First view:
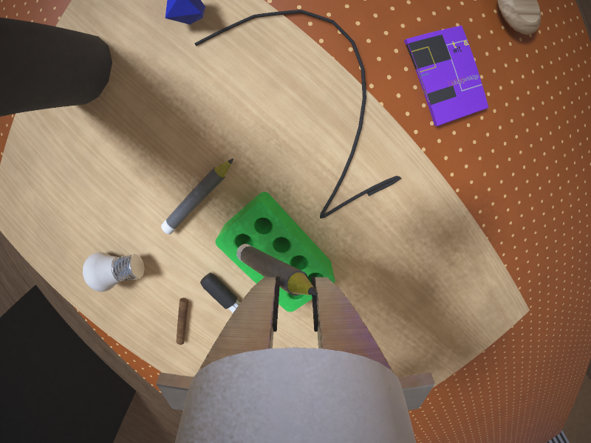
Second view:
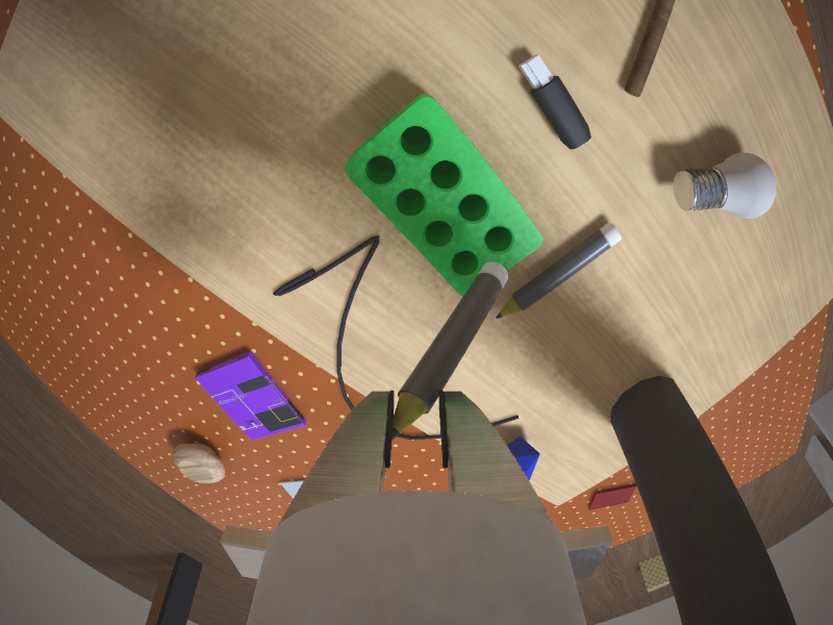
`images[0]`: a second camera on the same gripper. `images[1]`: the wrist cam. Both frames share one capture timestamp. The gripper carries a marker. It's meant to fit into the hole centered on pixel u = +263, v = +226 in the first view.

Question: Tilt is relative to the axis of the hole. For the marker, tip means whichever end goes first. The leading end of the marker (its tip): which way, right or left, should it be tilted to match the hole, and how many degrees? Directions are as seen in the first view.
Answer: Right, 23°

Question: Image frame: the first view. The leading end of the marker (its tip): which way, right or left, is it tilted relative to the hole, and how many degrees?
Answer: Left, 23°

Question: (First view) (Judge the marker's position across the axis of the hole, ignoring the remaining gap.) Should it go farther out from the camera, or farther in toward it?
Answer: Farther in toward the camera, 12.7 mm.

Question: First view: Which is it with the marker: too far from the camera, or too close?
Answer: Too far from the camera, 12.7 mm.

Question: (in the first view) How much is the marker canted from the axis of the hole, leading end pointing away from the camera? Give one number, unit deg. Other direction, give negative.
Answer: 24

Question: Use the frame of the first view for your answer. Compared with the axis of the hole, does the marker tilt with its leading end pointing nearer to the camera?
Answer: No

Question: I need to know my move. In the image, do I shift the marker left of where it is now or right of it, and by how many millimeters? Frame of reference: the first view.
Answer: Right of it, 7.7 mm

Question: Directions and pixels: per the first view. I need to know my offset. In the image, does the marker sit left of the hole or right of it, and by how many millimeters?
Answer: Left of it, 7.7 mm
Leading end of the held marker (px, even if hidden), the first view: (244, 252)
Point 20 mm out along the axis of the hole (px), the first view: (260, 236)
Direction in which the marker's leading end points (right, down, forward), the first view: [-0.49, -0.10, 0.87]
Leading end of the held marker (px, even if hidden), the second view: (495, 272)
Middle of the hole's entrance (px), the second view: (465, 264)
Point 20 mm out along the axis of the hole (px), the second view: (469, 282)
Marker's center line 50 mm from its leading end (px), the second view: (449, 345)
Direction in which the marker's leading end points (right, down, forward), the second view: [0.49, -0.65, 0.59]
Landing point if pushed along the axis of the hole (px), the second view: (487, 248)
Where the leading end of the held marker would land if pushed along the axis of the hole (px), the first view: (249, 237)
